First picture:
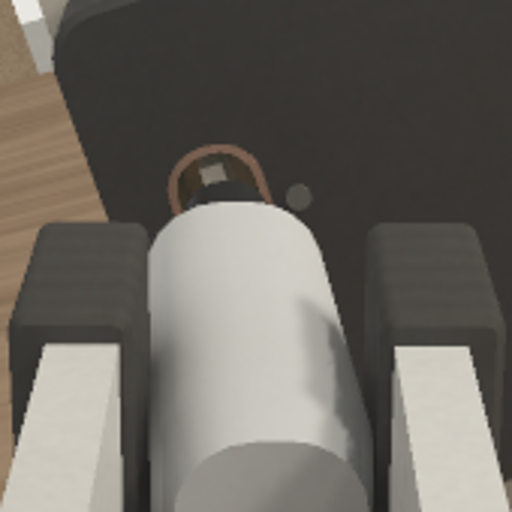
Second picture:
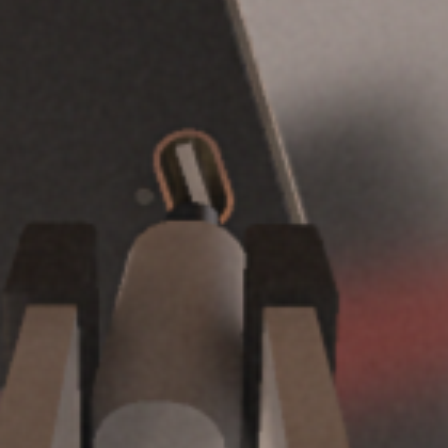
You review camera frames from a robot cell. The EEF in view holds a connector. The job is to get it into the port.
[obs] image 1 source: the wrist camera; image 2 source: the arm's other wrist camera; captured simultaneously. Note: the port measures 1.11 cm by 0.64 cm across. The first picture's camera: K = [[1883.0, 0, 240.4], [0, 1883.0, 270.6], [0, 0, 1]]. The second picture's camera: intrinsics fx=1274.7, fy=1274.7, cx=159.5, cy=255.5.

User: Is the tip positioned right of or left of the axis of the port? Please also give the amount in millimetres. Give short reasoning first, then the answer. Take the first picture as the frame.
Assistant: Tip at (227, 251), port at (226, 218)
Gap along the axis ≈ 14.8 mm
Pushed straight in, it lands at (226, 186)
Its miss has a component of 0.1 px left
Scale that way ≈ 12.57 px/mm
Offset = 0.1 / 12.57 = 0.0 mm
Final answer: 0.0 mm

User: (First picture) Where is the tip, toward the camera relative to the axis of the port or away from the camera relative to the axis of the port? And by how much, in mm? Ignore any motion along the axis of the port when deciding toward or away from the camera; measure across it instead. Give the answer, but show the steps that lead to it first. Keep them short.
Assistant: The first picture: tip at (227, 251), port at (226, 218)
The second picture: tip at (192, 248), port at (193, 181)
Let g be the gap along the axis, d the offset away from the first picture's camera, and s the offset to the right in the first picture
s ≈ 0.0 mm
In the first picture it looks 2.3 mm out along the axis: 0.33 g + 0.94 d = 2.3
In the second picture it looks 7.2 mm out along the axis: 0.31 g - 0.95 d + 0.03 s = 7.2
Solving: g = 14.8 mm, d = -2.7 mm
Final answer: Toward, 2.7 mm

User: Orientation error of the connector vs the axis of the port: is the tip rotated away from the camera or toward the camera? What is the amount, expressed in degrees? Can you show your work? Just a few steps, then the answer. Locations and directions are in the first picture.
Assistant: If it were straight, the connector would be seen about 20° from end-on
It's seen about 20° from end-on
Its rear end leans 20 - 20 = 0°
Final answer: 0°

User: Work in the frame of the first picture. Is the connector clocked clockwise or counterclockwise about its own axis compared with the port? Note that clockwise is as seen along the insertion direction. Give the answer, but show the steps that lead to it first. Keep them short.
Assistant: Across its tip, its midline runs from (185, 252) to (269, 250)
Matched to the port, that would run from (187, 264) to (267, 238)
So it's rolled about 18° clockwise
Final answer: Clockwise

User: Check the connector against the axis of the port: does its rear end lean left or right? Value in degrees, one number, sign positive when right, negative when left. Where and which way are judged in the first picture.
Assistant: +3

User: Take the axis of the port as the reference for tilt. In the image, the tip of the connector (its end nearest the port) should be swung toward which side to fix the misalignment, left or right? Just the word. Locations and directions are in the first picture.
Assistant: right
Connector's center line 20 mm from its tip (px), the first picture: (243, 358)
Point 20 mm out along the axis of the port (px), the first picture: (228, 313)
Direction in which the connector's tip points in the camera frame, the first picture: [-0.06, -0.34, 0.94]
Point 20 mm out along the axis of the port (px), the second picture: (191, 242)
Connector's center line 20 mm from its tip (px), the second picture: (180, 329)
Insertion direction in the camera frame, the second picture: [0.03, -0.37, 0.93]
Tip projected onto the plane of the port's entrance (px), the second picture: (193, 202)

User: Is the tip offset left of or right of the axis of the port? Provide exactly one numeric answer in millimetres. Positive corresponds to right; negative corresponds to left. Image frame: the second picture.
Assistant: +0.1

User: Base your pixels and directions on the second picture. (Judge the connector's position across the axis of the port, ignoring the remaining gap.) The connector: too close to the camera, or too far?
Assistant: Too far

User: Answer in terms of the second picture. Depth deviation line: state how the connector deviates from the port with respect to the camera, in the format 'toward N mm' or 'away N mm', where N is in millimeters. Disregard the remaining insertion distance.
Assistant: away 2.7 mm
